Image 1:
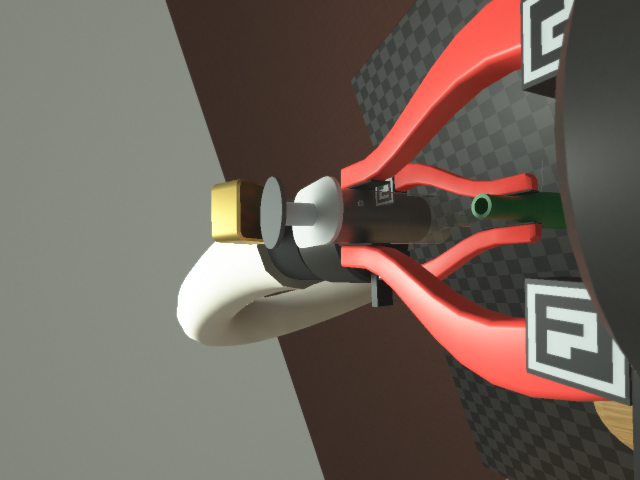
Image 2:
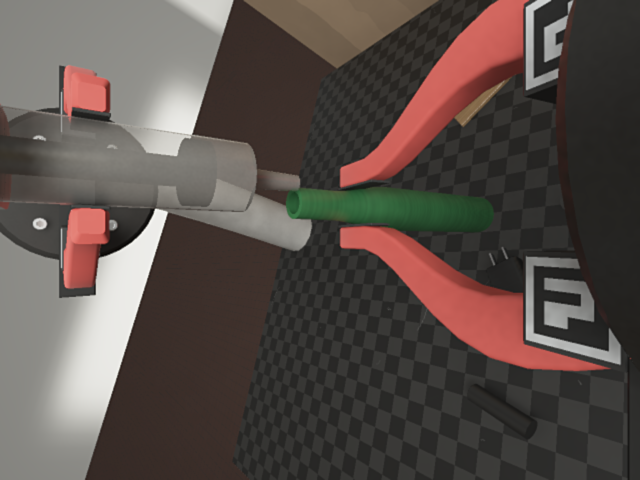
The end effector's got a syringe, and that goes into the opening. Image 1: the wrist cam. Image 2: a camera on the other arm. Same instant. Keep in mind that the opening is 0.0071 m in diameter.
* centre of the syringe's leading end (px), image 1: (469, 221)
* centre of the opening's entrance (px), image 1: (481, 206)
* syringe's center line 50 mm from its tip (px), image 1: (368, 217)
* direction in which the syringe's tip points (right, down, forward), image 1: [0.91, 0.01, 0.42]
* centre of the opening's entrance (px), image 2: (293, 203)
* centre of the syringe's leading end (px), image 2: (296, 183)
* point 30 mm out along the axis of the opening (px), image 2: (201, 197)
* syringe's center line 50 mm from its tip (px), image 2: (114, 165)
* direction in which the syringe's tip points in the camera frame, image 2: [0.83, 0.00, 0.56]
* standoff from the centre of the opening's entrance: 2 mm
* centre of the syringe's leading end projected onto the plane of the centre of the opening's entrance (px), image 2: (301, 183)
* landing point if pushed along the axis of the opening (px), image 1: (472, 221)
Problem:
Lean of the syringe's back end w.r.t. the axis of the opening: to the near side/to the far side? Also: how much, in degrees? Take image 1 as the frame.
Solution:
0°
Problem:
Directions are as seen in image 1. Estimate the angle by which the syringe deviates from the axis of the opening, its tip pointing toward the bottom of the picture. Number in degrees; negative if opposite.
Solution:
0
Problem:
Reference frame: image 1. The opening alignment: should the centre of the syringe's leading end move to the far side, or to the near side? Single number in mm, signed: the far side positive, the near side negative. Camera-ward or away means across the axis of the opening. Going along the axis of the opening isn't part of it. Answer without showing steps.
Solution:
-4
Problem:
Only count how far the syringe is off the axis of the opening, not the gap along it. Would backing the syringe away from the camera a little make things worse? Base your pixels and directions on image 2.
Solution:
No
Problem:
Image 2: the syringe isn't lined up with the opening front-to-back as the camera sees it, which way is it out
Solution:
forward, toward the camera
